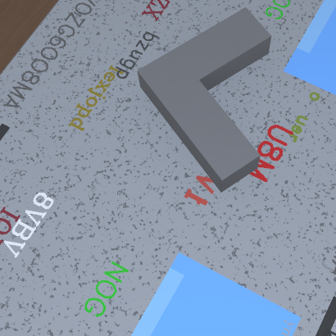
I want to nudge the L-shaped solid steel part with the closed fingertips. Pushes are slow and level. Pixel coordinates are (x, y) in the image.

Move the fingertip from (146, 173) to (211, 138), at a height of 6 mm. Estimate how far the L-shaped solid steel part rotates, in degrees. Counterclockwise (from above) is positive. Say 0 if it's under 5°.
19
